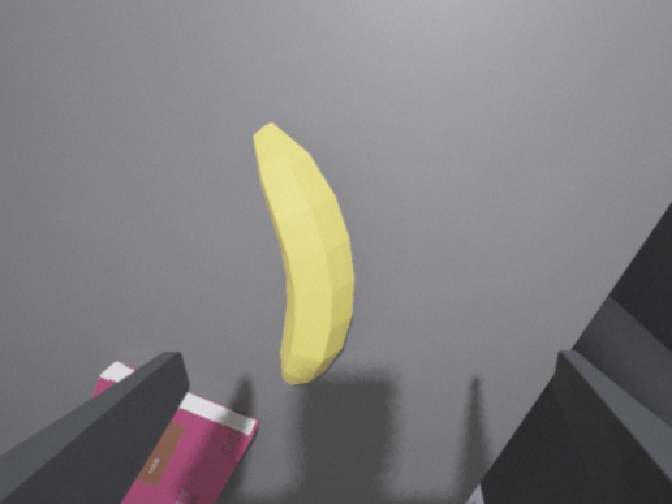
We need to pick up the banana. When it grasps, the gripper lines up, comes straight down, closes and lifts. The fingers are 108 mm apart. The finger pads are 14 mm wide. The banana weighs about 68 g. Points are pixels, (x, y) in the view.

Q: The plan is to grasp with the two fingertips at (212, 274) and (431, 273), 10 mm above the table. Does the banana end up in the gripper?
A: Yes.
